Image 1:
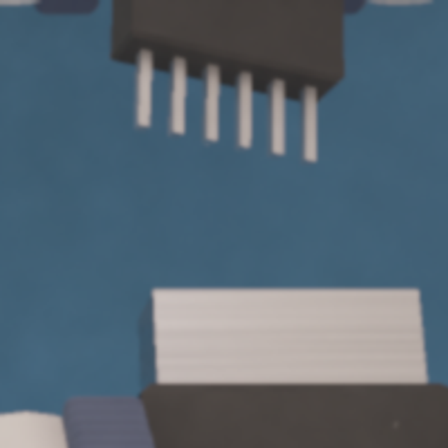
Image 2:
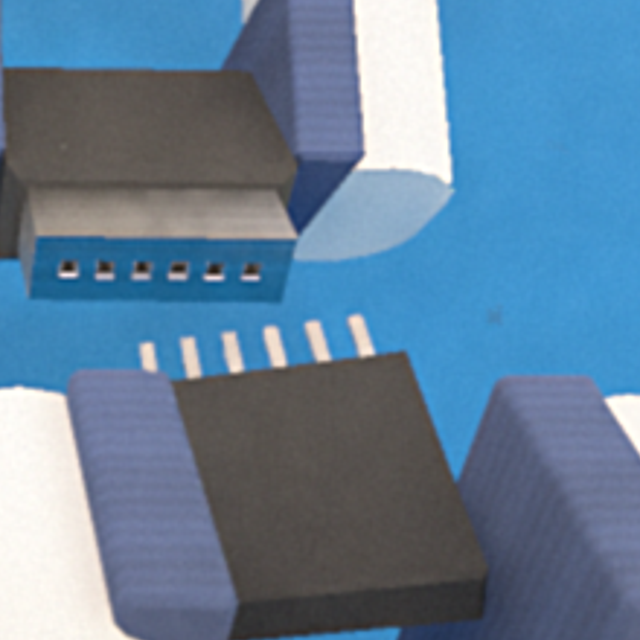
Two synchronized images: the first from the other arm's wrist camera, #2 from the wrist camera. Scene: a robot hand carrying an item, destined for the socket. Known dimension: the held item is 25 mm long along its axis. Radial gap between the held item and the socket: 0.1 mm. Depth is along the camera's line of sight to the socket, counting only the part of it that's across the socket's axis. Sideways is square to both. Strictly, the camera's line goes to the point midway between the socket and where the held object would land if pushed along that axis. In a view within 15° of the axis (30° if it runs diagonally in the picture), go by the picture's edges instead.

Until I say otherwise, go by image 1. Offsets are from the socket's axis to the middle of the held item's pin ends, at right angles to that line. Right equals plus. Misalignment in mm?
-2.5 mm

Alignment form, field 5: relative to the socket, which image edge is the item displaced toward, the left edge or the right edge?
Left edge

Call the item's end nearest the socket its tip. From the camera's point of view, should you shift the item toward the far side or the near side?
The far side

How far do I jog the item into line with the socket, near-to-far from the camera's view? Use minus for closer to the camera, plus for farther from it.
+3.0 mm

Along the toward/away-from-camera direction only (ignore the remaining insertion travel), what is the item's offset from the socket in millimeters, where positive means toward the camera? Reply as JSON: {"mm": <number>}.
{"mm": 3.0}

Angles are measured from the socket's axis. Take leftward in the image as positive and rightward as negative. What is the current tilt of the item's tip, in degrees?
3.9°

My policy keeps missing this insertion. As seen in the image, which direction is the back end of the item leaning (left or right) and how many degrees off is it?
Right, 3.9 degrees

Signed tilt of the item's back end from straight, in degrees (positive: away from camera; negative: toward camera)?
+1.9°

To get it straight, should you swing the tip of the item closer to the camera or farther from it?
farther

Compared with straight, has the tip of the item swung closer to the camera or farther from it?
closer
